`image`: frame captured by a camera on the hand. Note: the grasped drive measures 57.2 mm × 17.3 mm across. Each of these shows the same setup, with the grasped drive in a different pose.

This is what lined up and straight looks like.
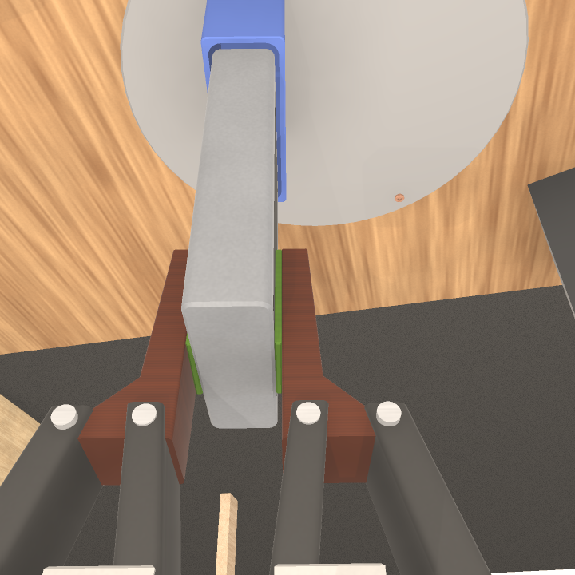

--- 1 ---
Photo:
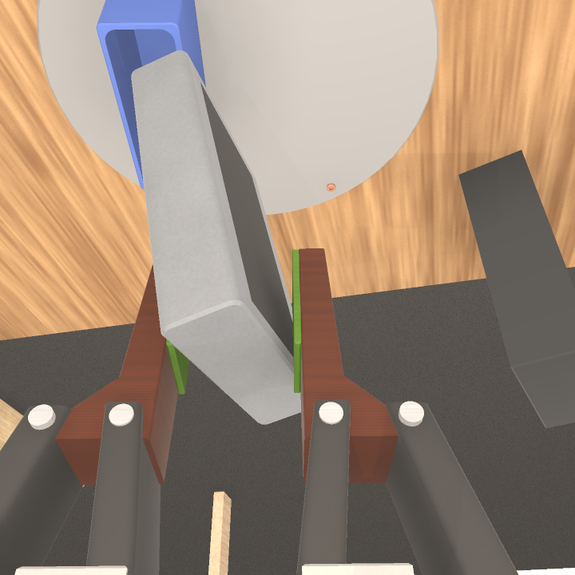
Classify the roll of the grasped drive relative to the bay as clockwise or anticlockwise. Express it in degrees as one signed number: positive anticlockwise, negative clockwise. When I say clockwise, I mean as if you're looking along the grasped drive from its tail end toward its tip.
18

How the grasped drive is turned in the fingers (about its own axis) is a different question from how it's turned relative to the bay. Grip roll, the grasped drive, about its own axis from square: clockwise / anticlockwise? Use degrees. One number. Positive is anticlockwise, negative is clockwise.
18
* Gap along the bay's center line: 0.78 cm

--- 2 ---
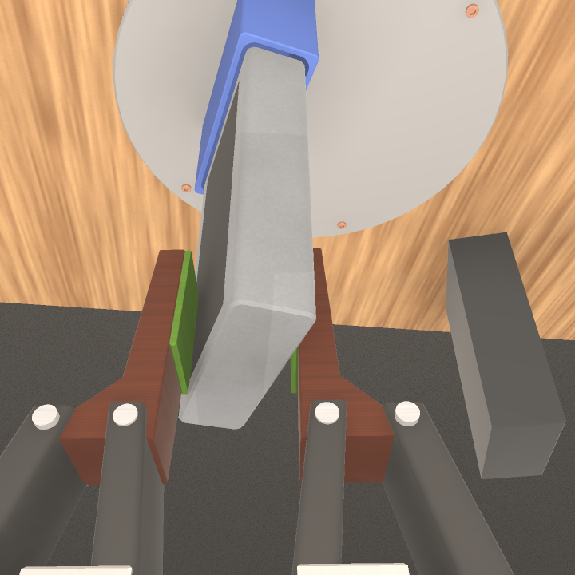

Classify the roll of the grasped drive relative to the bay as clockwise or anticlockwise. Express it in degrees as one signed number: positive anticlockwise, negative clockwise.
0

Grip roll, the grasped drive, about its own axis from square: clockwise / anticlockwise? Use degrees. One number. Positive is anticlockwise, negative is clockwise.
-19
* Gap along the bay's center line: 0.02 cm

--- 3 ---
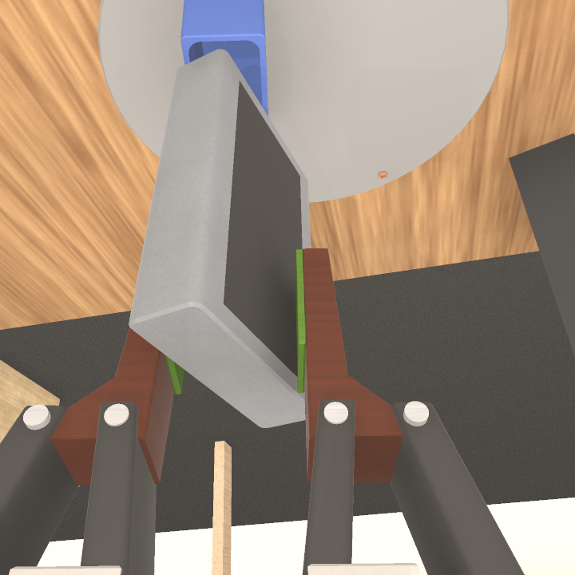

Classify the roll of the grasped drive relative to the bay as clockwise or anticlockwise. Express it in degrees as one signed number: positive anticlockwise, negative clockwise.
26

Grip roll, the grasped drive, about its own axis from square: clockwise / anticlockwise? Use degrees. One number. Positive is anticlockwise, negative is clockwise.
26
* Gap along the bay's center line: 0.29 cm

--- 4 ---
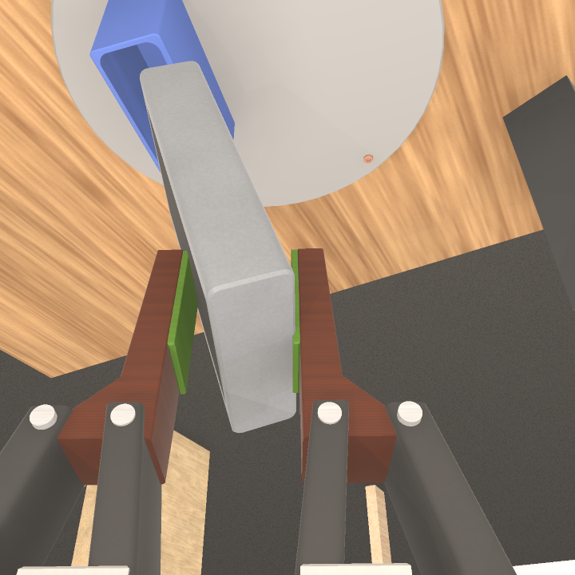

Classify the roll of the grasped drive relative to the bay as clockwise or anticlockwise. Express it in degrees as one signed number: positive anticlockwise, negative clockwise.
-15

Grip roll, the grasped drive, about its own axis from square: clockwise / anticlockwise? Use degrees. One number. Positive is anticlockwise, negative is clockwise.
1
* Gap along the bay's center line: 1.52 cm
